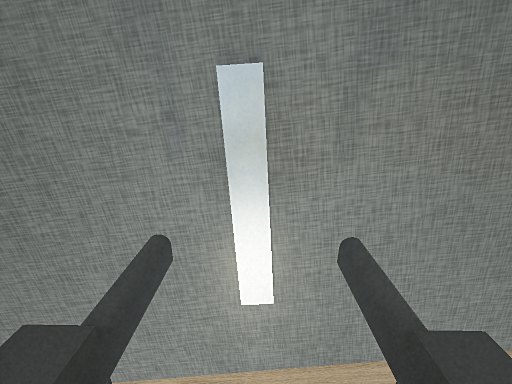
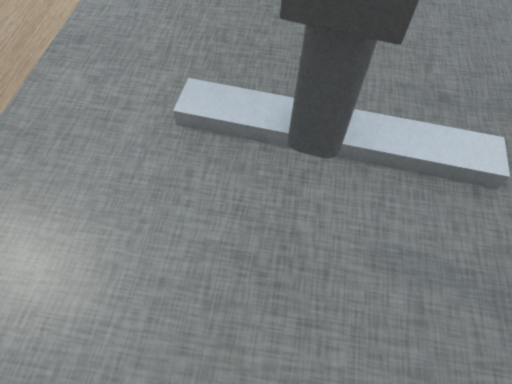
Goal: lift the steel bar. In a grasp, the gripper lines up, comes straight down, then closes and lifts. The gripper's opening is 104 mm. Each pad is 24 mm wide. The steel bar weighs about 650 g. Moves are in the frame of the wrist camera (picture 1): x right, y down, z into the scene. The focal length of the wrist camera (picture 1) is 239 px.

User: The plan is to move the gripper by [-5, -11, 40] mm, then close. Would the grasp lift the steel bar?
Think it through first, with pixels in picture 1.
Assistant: Open fingertips: [183, 223] and [313, 225]
Their height above the table: 20 mm
Way in: clear.
Between the pads: nothing. They close 6 mm short of it.
Answer: No

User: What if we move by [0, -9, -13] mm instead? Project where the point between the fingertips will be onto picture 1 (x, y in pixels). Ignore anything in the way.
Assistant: [254, 240]

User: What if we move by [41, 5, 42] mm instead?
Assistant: [306, 244]
